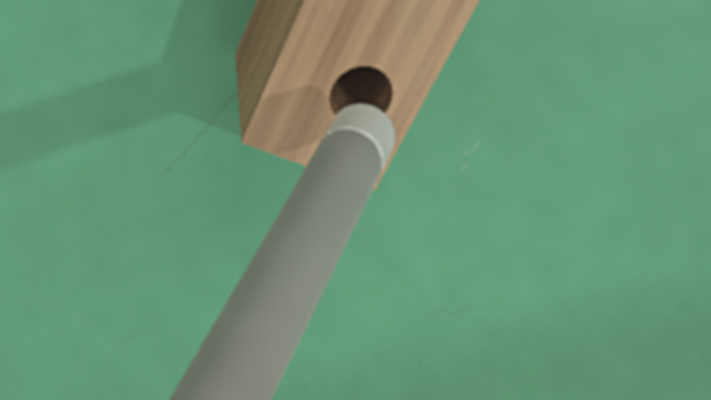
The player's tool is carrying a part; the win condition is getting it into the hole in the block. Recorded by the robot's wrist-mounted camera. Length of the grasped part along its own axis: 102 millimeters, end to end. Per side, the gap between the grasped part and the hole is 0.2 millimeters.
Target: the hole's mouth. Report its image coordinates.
[361, 96]
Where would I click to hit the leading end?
[363, 132]
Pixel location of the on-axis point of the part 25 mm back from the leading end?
[323, 207]
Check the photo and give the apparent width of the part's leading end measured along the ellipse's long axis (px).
53
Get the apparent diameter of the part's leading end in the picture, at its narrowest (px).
48
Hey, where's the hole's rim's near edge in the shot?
[353, 67]
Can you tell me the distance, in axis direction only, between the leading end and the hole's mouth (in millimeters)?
15.2
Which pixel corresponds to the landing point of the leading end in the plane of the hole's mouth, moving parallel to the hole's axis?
[353, 93]
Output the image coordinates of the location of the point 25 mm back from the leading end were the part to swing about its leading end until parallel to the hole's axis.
[384, 208]
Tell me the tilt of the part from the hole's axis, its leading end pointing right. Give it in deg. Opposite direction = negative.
19.9
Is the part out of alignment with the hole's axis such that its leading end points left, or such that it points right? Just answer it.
Right
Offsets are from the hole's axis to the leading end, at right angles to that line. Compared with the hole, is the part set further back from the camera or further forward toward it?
Further forward
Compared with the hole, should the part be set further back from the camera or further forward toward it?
Further back
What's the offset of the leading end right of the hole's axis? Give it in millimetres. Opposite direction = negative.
-1.1
